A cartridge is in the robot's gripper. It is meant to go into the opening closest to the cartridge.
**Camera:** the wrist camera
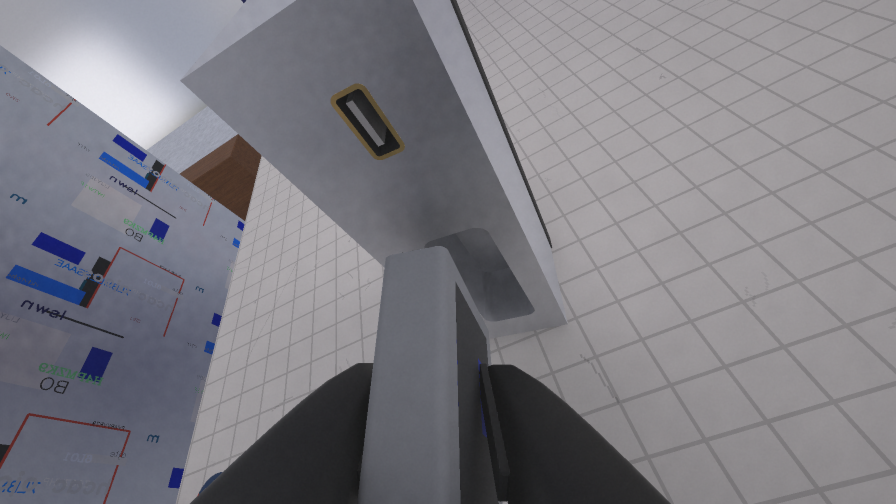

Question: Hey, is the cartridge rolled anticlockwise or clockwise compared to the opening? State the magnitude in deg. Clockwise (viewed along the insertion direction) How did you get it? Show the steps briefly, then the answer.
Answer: Across its leading end, its midline runs from (419, 304) to (471, 296)
Matched to the opening, that would run from (421, 306) to (470, 294)
So it's rolled about 9° clockwise
Final answer: 9 deg clockwise
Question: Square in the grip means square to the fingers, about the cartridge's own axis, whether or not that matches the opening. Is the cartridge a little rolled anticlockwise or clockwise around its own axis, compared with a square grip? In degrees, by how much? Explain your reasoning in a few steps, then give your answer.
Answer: Across its leading end, its midline runs from (419, 304) to (471, 296)
Square in the fingers, that would run from (417, 300) to (472, 300)
So it's rolled about 19° anticlockwise
Final answer: 19 deg anticlockwise
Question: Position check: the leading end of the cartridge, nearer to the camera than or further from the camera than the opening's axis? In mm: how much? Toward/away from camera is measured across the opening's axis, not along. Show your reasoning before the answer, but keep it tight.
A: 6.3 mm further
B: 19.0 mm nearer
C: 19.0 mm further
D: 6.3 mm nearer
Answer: Leading end at (445, 300), opening at (486, 283)
Gap along the axis ≈ 8.6 mm
Pushed straight in, it lands at (445, 273)
Its miss has a component of 11.9 px nearer to the camera
Scale that way ≈ 1.89 px/mm
Offset = 11.9 / 1.89 = 6.3 mm
Final answer: D
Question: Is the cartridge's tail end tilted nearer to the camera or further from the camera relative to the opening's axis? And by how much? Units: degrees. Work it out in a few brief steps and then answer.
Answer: Leading end at (445, 300)
30 mm back along its center line: (445, 422)
If it were straight, that would be at (445, 422)
The difference has a component of 0.0 px further from the camera
At about 1.06 px/mm, that's 0.0 / 1.06 = 0.0 mm
Its tail end leans asin(0.0 / 30) = 0° that way
Final answer: 0 deg
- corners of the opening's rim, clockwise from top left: (419, 244), (483, 224), (537, 313), (488, 323)
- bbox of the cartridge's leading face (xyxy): [382, 243, 490, 338]
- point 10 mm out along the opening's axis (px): (489, 314)
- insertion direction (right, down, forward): [0.01, -0.81, 0.59]
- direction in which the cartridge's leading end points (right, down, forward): [0.01, -0.81, 0.59]
